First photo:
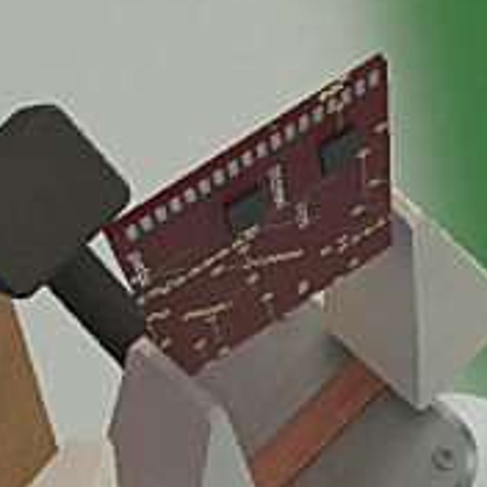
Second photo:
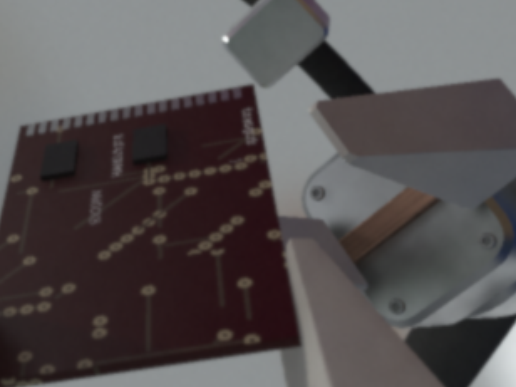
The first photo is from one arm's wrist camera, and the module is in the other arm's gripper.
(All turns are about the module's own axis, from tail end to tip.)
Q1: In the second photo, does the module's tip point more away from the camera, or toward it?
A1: Away
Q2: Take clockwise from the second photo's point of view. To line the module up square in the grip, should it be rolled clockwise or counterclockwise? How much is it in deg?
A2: 12 degrees clockwise
